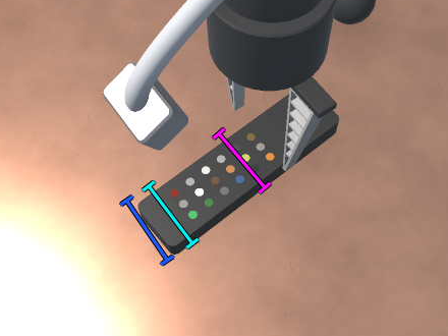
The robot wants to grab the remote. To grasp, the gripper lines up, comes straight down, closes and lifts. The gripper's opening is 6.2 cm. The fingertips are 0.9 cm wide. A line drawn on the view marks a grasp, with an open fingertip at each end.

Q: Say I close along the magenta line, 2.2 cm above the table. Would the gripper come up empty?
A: Yes
